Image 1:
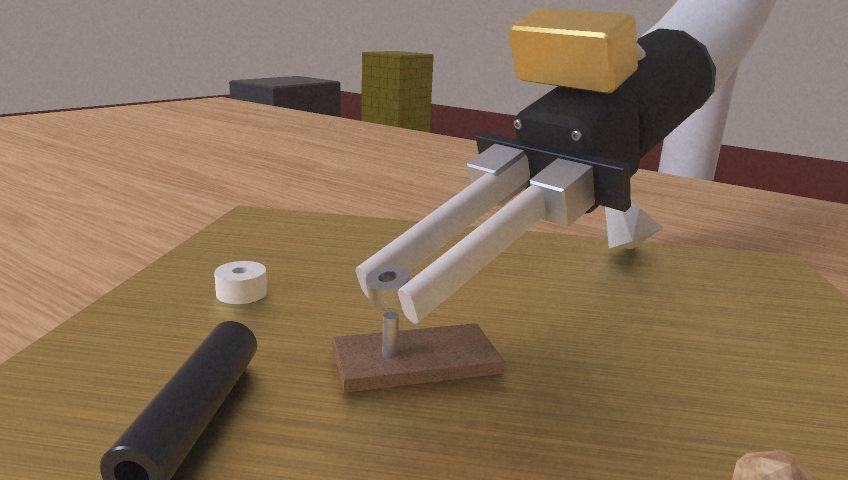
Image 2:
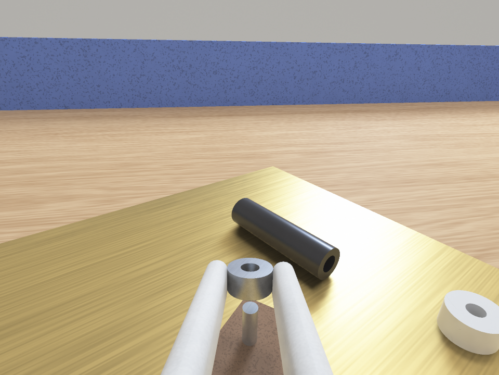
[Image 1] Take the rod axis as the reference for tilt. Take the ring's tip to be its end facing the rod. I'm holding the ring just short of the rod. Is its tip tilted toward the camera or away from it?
Away from the camera.

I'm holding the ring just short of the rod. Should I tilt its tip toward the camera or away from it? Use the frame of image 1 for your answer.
Toward the camera.

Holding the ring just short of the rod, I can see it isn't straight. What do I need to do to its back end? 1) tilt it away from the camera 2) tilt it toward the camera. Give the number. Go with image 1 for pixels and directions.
1

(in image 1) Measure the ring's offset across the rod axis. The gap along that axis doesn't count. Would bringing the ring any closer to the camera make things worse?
Yes

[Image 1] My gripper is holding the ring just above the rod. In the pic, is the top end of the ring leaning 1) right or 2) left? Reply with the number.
2

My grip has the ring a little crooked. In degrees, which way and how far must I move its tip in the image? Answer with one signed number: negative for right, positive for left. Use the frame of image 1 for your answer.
10°

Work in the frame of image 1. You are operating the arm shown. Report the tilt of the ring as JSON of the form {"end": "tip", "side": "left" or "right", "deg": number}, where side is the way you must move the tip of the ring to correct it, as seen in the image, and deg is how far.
{"end": "tip", "side": "left", "deg": 10}
